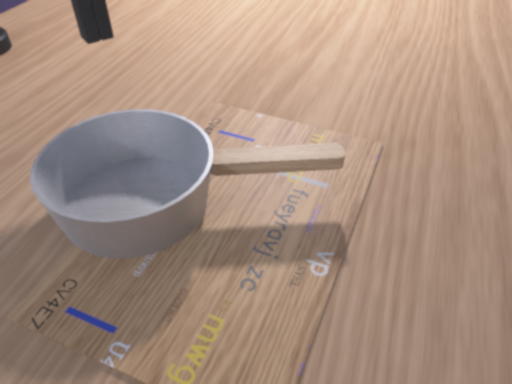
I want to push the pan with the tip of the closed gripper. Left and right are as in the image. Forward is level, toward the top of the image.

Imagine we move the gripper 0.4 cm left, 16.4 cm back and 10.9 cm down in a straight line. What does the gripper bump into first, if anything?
The pan
